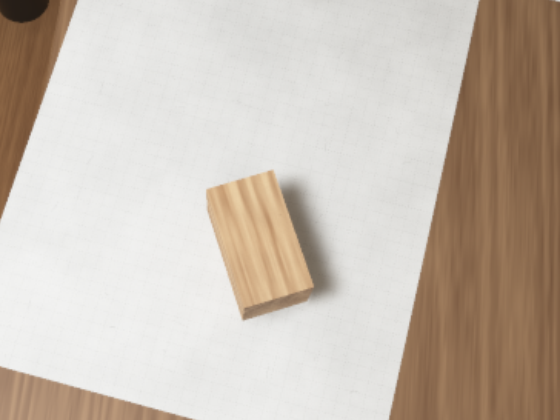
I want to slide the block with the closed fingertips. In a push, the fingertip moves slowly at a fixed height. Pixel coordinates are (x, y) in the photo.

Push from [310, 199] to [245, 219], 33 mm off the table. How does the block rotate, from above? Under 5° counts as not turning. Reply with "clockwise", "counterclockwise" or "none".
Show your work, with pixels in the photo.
In the photo, it goes mostly left.
The center of mass is at [257, 246]. Projected to the push's height, it's at [258, 241].
The push's line passes above the center of mass.
Pushing left, above the center of mass, turns it counterclockwise.
Answer: counterclockwise
